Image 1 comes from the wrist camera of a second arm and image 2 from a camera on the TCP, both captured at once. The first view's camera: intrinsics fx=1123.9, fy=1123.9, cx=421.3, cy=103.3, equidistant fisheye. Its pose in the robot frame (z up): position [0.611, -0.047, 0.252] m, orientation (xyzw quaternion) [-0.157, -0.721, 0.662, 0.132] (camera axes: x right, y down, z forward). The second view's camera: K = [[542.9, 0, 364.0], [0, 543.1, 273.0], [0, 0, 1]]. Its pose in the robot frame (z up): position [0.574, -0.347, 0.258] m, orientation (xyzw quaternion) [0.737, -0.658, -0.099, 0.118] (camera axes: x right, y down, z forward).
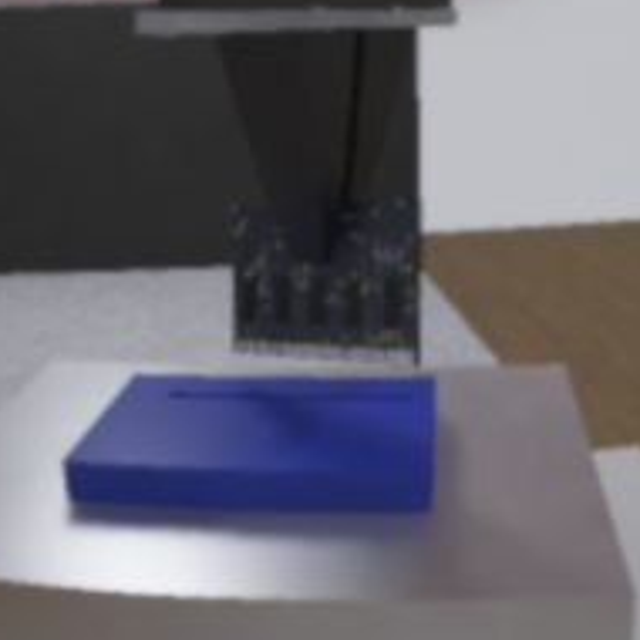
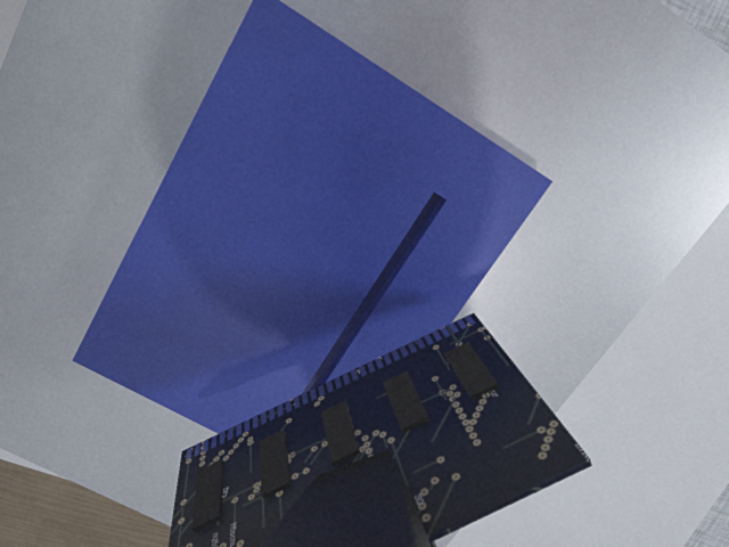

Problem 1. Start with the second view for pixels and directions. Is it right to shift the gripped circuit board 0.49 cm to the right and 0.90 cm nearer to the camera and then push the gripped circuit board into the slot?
No. Swing the gripped circuit board's rear end 11° to the left and 6° nearer to the camera, pivoting on its leading end. Twist it 35° anticlockwise, as seen from its rear end. Then make that move, and push it straight in.
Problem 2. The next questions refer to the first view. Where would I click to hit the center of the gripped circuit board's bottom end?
(320, 359)
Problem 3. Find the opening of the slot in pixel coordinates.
(287, 397)
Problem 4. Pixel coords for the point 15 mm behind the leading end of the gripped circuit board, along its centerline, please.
(320, 308)
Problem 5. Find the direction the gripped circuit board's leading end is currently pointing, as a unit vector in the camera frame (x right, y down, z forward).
[0.01, 0.99, -0.14]
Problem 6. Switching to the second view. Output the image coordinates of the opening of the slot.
(354, 326)
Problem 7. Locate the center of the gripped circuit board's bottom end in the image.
(329, 383)
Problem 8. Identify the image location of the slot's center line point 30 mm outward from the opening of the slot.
(352, 390)
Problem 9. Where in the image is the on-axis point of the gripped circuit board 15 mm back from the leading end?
(340, 428)
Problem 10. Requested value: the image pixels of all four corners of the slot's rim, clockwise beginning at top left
(433, 191), (446, 199), (285, 442), (273, 436)
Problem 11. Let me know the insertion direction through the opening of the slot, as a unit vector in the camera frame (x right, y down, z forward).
[-0.01, -0.30, 0.95]
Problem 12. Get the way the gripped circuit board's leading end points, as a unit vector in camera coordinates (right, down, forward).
[-0.20, -0.41, 0.89]
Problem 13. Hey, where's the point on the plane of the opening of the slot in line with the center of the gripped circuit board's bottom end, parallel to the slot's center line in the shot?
(331, 359)
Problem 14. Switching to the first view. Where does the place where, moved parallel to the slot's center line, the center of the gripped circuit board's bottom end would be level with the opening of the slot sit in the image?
(322, 397)
